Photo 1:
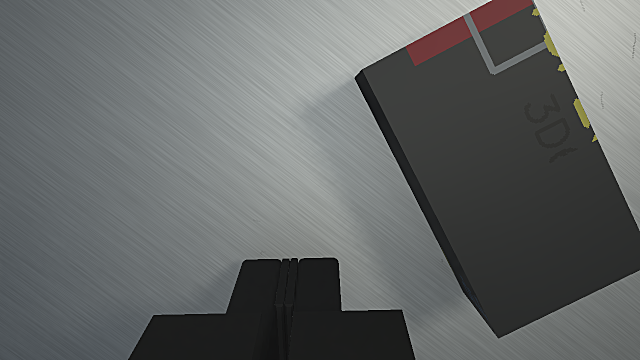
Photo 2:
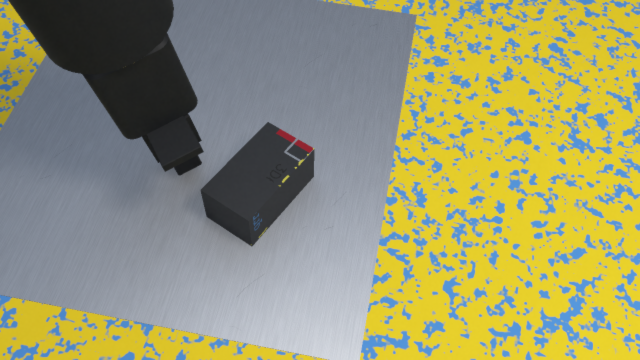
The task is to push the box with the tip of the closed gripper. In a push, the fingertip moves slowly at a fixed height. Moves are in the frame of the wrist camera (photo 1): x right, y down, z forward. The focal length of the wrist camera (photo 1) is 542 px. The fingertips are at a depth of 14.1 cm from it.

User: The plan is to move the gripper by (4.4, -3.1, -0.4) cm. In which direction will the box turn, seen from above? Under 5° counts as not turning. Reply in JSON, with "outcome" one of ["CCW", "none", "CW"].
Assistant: {"outcome": "none"}
